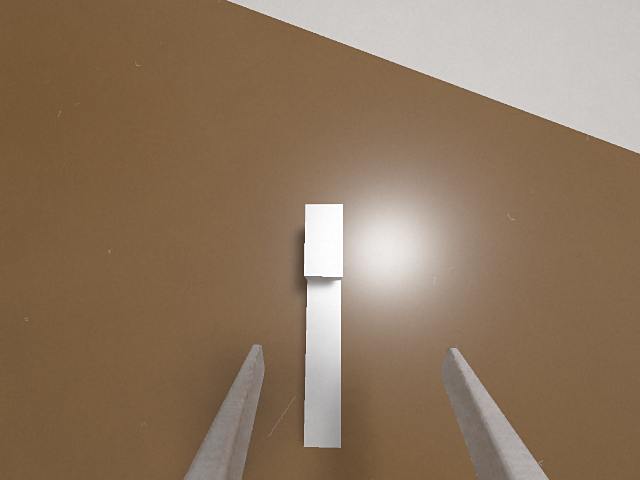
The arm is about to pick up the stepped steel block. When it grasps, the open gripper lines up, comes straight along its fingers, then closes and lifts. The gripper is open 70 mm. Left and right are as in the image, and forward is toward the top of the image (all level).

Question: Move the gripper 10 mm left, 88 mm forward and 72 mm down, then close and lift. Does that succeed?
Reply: No.
